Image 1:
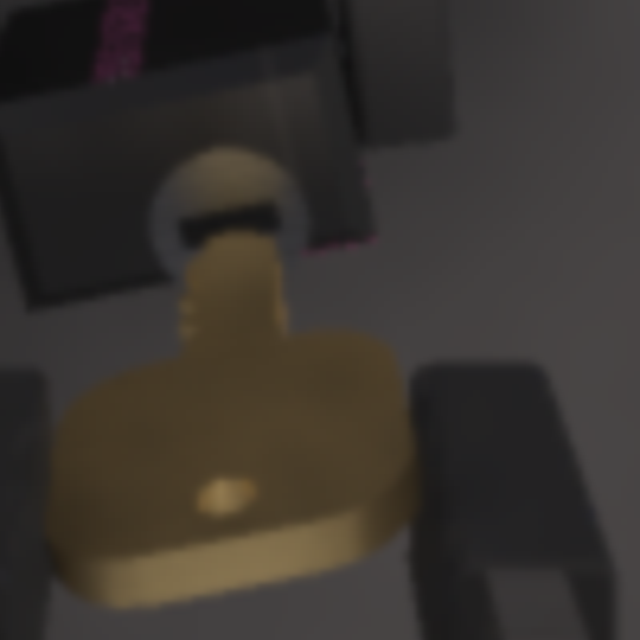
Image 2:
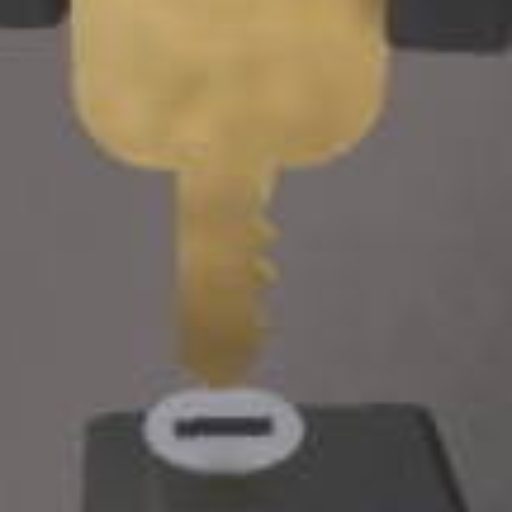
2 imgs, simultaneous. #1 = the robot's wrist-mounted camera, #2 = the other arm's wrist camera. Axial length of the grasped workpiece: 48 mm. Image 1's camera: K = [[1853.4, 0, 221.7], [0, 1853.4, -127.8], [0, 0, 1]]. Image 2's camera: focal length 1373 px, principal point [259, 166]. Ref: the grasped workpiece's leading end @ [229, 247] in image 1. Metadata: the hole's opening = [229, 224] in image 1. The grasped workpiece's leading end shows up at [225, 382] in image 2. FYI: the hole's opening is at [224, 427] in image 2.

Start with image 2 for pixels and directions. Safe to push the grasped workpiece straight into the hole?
Yes. It's lined up and straight, so push it straight in.
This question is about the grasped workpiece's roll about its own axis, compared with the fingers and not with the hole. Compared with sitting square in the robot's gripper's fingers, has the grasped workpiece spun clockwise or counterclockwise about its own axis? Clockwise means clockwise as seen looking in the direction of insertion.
counterclockwise
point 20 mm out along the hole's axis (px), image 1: [230, 326]
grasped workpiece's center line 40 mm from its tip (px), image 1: [231, 497]
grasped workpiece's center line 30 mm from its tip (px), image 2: [229, 70]
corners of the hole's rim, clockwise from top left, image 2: [173, 419], [272, 416], [275, 435], [174, 438]
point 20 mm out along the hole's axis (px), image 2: [226, 231]
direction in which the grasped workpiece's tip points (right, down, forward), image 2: [-0.02, 0.93, 0.38]
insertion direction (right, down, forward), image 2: [-0.02, 0.93, 0.38]
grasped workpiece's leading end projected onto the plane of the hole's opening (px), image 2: [224, 427]
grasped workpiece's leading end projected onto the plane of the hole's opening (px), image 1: [228, 225]
